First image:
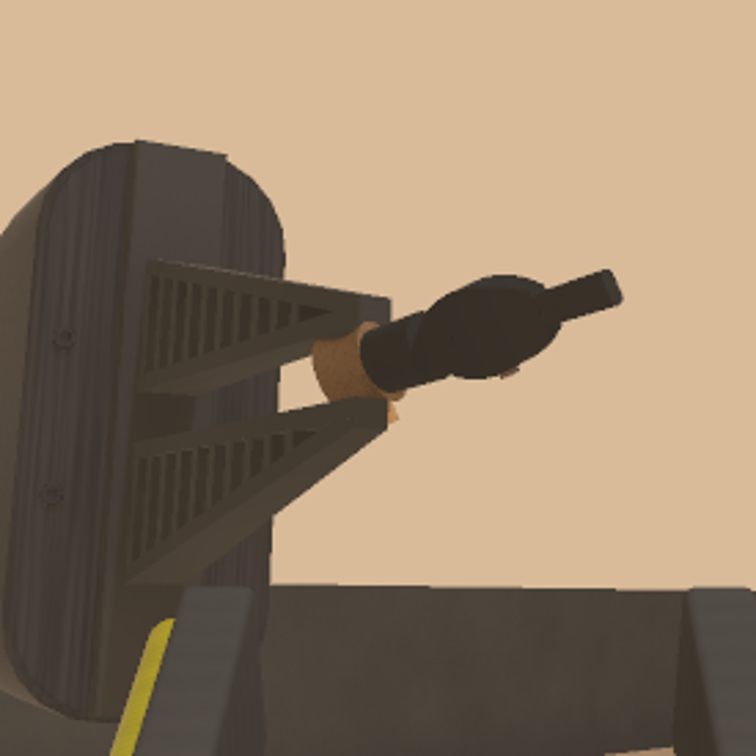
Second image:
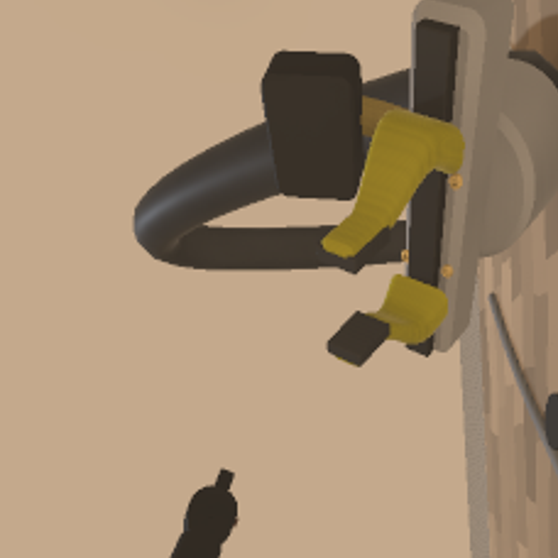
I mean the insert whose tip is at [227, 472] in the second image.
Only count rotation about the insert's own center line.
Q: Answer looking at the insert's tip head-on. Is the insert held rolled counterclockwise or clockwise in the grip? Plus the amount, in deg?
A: Counterclockwise, 29°
